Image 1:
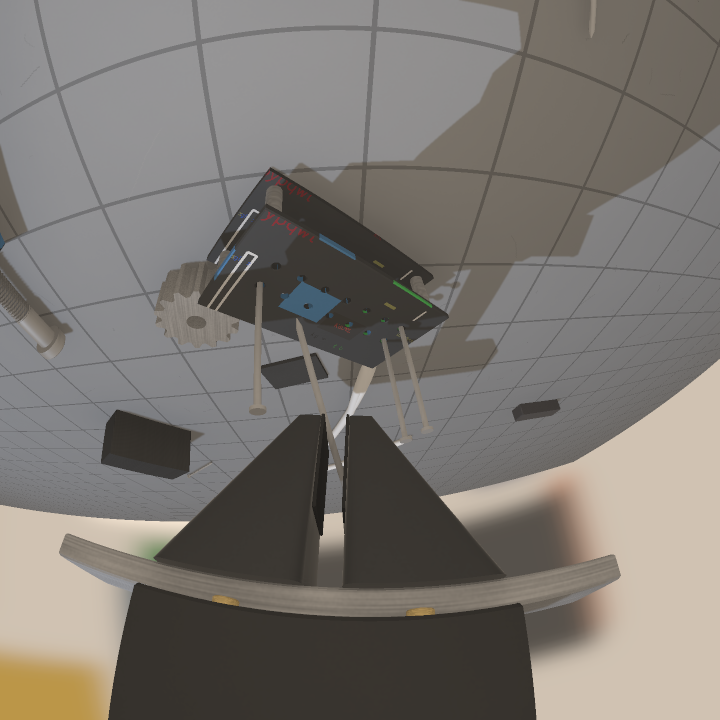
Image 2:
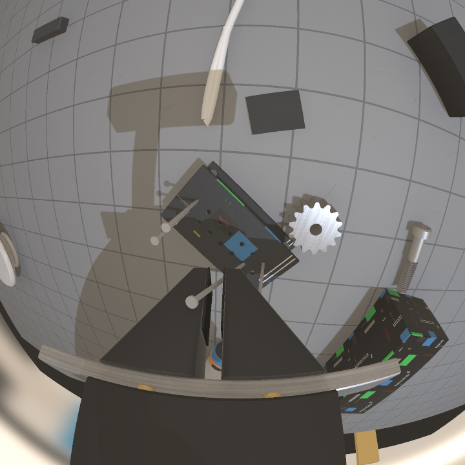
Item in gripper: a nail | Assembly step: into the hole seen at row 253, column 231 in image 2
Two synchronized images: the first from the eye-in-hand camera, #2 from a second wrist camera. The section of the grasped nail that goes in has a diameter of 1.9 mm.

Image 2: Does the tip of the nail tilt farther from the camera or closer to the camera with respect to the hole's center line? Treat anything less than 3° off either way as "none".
Farther
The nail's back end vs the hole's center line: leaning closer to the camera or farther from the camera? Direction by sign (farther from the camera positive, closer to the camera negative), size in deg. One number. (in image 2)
-15
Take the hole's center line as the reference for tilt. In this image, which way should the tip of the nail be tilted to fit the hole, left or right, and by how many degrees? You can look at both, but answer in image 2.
Left, 13 degrees
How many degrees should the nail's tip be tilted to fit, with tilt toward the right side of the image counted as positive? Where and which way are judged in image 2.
-13°
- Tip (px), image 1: [296, 318]
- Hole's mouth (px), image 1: [325, 290]
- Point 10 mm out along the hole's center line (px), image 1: [328, 315]
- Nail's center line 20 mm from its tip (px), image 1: [314, 383]
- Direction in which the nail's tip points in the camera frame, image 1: [-0.29, -0.93, 0.22]
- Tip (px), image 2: [244, 263]
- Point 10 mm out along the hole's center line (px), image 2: [228, 261]
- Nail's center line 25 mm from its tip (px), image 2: [230, 274]
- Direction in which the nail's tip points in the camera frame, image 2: [0.31, -0.07, 0.95]
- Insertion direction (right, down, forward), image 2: [0.17, -0.39, 0.91]
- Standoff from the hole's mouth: 9.7 mm
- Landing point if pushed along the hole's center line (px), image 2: [246, 254]
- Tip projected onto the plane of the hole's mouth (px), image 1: [295, 294]
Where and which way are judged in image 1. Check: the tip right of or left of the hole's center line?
Left
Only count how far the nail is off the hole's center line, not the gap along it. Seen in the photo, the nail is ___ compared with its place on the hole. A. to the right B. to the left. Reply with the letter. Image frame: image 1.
B
